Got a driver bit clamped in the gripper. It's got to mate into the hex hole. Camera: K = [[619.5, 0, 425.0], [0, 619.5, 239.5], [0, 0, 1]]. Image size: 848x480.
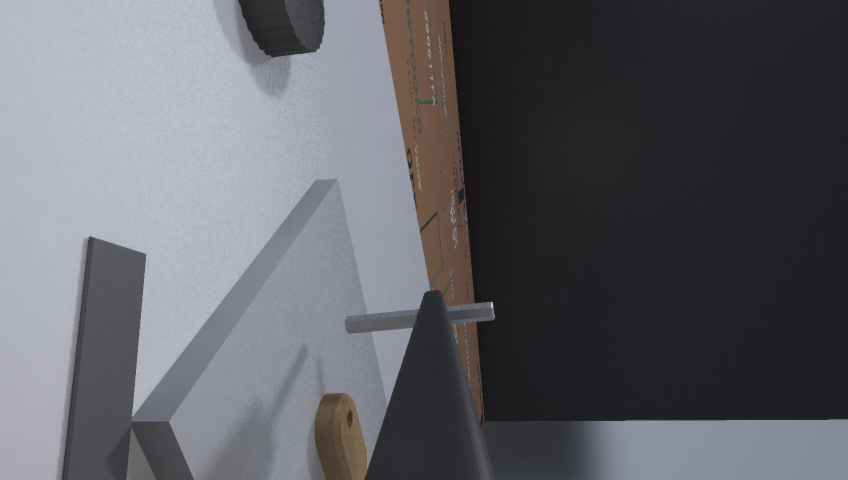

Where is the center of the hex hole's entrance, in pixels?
x=349, y=419

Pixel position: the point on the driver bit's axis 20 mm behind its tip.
x=408, y=319

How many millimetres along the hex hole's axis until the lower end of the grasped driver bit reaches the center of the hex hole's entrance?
2.2 mm

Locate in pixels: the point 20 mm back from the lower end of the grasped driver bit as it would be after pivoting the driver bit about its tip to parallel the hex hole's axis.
x=408, y=322

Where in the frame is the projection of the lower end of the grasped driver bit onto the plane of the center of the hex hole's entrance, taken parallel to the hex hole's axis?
x=340, y=325

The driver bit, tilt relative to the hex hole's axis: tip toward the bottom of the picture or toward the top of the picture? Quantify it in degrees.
4 degrees down

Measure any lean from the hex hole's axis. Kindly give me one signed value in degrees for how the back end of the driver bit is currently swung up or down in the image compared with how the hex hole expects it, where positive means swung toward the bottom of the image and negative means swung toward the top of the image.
-4°

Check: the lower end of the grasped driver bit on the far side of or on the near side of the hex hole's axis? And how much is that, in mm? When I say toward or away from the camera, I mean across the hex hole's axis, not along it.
10.2 mm to the near side

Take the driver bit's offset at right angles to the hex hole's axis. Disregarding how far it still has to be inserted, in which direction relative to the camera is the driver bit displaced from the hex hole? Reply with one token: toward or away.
toward

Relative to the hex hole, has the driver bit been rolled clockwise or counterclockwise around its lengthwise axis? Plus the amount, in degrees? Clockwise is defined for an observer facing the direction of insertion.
2 degrees counterclockwise

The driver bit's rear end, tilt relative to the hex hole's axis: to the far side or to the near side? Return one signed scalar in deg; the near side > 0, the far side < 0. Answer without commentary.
-1

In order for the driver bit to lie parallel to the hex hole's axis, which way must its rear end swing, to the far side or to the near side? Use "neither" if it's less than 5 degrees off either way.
neither
